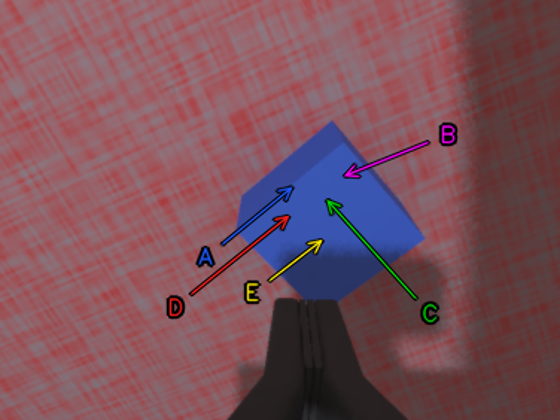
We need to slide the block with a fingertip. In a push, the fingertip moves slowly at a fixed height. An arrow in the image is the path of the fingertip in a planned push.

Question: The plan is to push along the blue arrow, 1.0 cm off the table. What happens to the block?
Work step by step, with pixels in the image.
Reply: The push goes from (222, 243) to (291, 188).
In the image, it goes mostly right.
The center of mass is at (326, 215). Projected to the push's height, it's at (324, 207).
The push's line passes above the center of mass.
Pushing right, above the center of mass, turns it clockwise.
Answer: It slides, and turns clockwise by about 40° (seen from above).
